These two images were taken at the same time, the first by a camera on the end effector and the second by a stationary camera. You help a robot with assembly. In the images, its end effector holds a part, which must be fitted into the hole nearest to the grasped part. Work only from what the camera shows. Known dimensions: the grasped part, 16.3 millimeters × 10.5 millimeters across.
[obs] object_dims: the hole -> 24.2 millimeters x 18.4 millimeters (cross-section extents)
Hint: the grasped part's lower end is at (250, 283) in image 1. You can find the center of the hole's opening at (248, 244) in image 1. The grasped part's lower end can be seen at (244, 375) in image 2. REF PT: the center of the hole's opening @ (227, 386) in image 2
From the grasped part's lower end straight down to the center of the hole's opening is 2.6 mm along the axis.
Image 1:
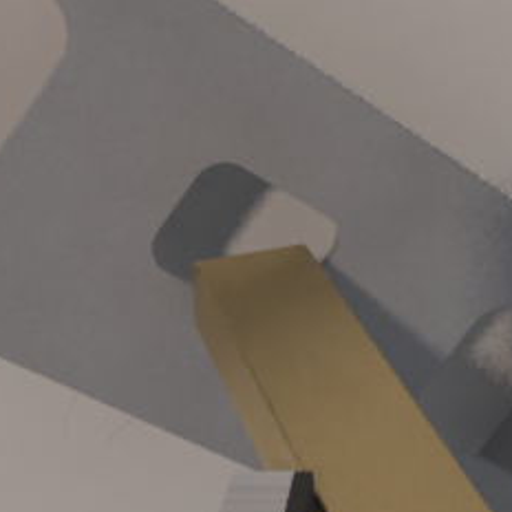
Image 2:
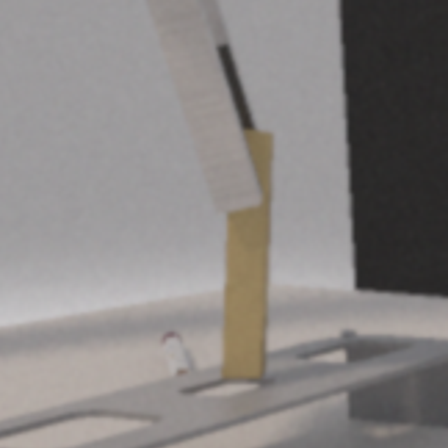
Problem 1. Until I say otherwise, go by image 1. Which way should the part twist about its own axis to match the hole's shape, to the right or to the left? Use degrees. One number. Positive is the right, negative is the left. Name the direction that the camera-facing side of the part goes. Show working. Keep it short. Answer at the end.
Across its tip, its midline runs from (195, 292) to (302, 274)
Matched to the hole, that would run from (206, 262) to (291, 303)
So it's rolled about 37° to the left
Answer: 37
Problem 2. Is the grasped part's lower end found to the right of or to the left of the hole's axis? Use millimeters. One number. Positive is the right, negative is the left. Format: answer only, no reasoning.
-2.1
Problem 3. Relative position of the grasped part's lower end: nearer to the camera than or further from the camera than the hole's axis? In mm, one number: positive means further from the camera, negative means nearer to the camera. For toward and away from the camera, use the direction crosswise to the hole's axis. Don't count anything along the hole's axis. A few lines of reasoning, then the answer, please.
Image 1: tip at (250, 283), hole at (248, 244)
Image 2: tip at (244, 375), hole at (227, 386)
Let g be the gap along the axis, d the offset away from image 1's camera, and s the offset to the right in image 1
s ≈ -2.1 mm
In image 1 it looks 5.0 mm out along the axis: 0.47 g + 0.88 d + 0.01 s = 5.0
In image 2 it looks 2.4 mm out along the axis: 0.98 g + 0.05 d + 0.18 s = 2.4
Solving: g = 2.6 mm, d = 4.3 mm
Answer: 4.3
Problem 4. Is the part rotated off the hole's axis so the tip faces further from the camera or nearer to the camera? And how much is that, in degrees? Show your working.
Tip at (250, 283)
30 mm back along its center line: (324, 410)
If it were straight, that would be at (302, 397)
The difference has a component of 23.2 px further from the camera
At about 6.85 px/mm, that's 23.2 / 6.85 = 3.4 mm
Its tail end leans asin(3.4 / 30) = 7° that way, so its tip points nearer to the camera
Answer: Nearer, 7°
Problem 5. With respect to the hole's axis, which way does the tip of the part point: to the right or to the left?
Left
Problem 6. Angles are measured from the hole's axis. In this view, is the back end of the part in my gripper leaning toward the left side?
No
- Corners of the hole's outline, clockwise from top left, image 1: (215, 150), (351, 231), (278, 331), (138, 258)
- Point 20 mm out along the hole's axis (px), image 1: (280, 311)
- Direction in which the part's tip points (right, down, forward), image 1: [-0.40, -0.44, 0.80]
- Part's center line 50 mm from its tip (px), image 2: (250, 194)
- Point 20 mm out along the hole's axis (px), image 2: (222, 314)
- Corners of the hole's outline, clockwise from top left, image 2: (170, 392), (232, 375), (282, 380), (221, 397)
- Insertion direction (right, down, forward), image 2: [0.03, 0.99, 0.13]
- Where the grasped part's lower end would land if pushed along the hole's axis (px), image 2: (244, 385)
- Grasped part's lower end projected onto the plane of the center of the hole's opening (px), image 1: (246, 275)
